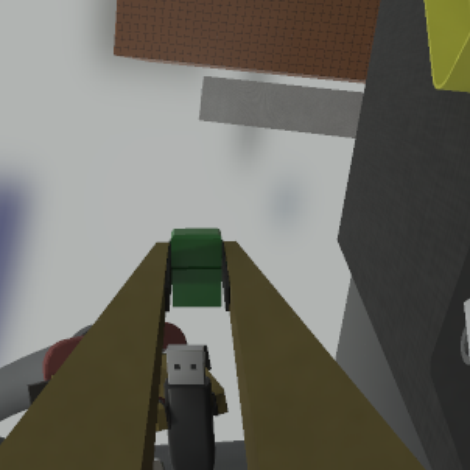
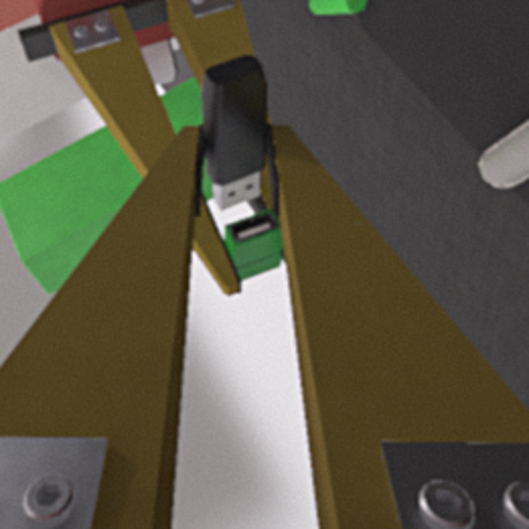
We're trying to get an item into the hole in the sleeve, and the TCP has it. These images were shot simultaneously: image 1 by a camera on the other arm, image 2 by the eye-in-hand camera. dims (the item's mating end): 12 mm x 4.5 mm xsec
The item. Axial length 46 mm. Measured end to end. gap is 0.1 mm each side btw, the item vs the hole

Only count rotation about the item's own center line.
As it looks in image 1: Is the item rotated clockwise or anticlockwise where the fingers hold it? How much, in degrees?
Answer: 27° clockwise
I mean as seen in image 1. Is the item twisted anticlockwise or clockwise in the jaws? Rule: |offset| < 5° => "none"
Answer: clockwise
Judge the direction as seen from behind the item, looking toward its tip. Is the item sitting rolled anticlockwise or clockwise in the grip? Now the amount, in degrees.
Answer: 27° anticlockwise
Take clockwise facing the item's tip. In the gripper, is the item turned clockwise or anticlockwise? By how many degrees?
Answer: 27° clockwise
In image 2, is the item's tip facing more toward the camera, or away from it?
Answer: away
